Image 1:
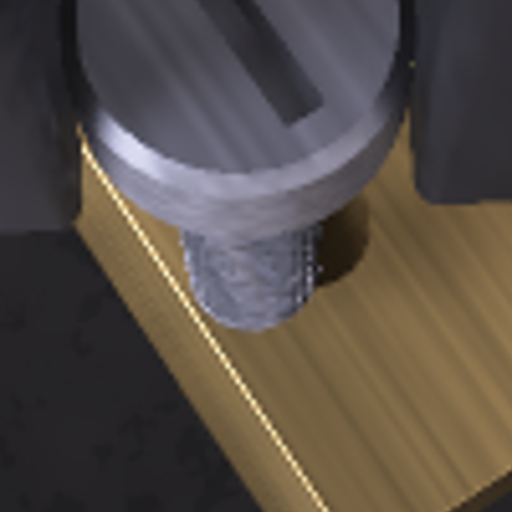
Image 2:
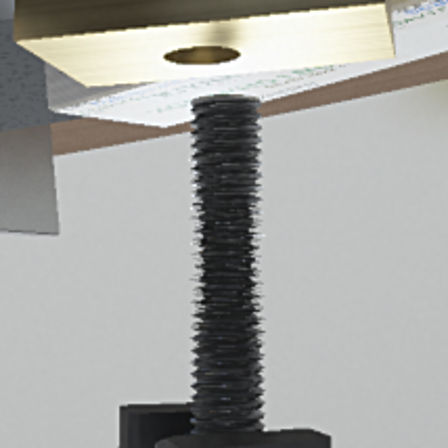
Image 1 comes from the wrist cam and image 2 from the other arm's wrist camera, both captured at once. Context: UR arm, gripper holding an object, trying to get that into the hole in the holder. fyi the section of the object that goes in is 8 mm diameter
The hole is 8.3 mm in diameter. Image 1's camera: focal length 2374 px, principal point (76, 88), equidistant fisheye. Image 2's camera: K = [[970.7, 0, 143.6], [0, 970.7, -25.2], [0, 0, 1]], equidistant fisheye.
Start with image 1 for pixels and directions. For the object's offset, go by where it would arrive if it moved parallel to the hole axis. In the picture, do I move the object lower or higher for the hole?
Move it higher in the picture.
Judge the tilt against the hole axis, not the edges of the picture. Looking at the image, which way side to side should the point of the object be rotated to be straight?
Left
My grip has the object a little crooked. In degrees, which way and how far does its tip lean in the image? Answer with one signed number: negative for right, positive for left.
-3.0°
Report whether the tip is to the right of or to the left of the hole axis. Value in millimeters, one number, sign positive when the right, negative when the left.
-3.4
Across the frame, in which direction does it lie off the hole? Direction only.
left
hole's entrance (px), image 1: (304, 223)
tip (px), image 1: (253, 268)
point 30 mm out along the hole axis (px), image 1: (339, 72)
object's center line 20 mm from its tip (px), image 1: (247, 178)
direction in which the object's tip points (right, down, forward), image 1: [0.09, 0.31, 0.95]
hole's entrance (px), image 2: (202, 56)
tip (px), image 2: (225, 99)
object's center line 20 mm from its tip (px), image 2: (227, 286)
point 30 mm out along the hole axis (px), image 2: (209, 347)
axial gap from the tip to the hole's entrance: 3.8 mm
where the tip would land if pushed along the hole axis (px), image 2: (224, 66)
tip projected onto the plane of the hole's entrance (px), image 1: (250, 282)
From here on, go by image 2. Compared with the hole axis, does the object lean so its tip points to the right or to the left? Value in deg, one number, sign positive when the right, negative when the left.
+1.1
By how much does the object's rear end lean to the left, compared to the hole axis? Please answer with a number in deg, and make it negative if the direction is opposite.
+1.1
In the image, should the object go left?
Yes
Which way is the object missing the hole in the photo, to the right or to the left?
It's missing it to the right.
